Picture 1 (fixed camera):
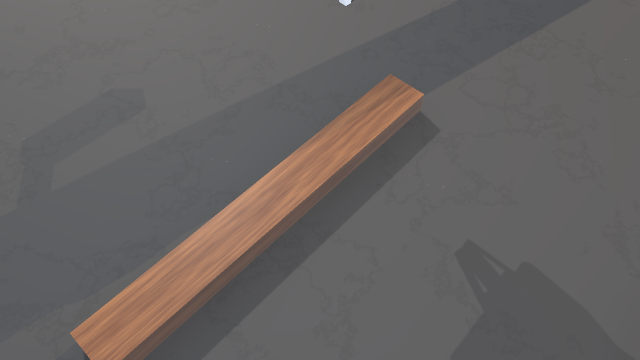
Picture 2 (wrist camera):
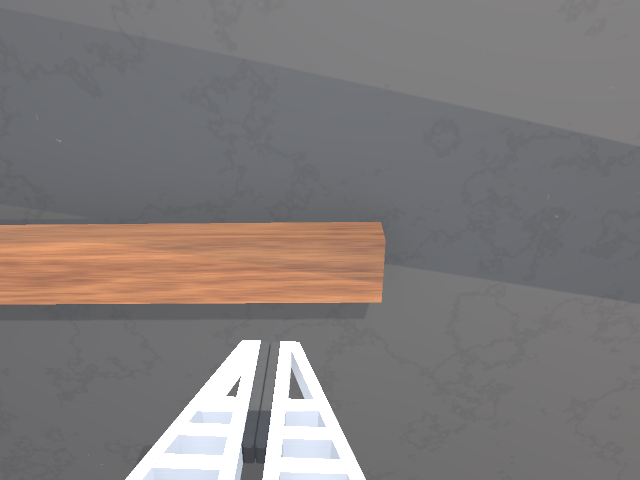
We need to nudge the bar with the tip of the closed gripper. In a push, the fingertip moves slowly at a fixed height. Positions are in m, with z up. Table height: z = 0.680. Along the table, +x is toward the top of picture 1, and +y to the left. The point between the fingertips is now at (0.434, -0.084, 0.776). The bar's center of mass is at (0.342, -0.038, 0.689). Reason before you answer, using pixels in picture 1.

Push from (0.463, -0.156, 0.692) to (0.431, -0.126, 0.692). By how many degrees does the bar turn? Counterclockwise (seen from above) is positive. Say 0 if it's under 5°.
Center of mass: (277, 201)
Path: (434, 70) to (400, 99)
Looking along the push, its line passes 0.004 m left of the center of mass.
That leaves almost no lever to turn it.
Answer: 0
